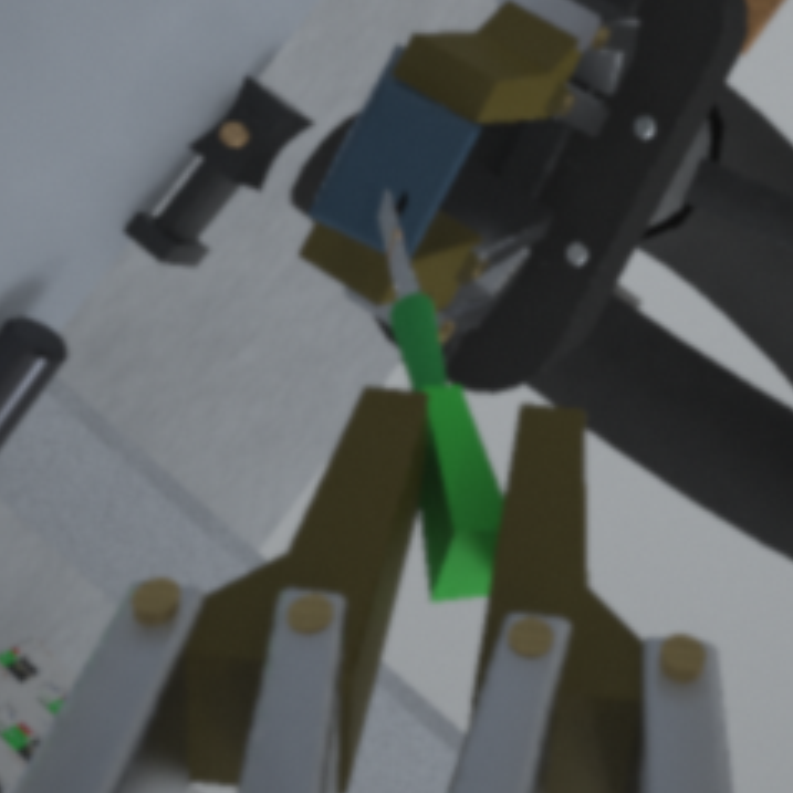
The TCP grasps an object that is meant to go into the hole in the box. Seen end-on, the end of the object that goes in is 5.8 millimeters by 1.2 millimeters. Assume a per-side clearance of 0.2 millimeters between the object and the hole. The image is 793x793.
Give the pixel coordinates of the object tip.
(385, 203)

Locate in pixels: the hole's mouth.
(399, 208)

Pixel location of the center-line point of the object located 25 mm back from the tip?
(412, 314)

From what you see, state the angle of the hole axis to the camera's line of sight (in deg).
14

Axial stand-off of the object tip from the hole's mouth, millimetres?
Can't tell exactly from nearly end-on: about 0 to 21 mm. A look from the side would help.

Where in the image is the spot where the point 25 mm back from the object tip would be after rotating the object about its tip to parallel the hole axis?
(376, 244)

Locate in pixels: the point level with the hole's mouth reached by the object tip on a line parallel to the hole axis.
(387, 194)

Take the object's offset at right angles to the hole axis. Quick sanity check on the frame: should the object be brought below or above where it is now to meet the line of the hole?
Below

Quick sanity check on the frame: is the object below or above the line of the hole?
Above

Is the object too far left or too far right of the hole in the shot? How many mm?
Left, 1.9 mm

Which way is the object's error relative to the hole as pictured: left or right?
Left

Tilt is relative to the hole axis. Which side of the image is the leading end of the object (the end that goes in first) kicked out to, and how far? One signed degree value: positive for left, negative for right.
11°

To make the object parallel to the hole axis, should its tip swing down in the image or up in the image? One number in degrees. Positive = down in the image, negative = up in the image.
28

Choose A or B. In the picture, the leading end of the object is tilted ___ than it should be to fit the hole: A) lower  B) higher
B

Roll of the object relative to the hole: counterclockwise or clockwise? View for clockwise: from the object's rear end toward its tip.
Counterclockwise

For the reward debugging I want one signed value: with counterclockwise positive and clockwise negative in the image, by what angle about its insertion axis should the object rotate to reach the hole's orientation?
-18°
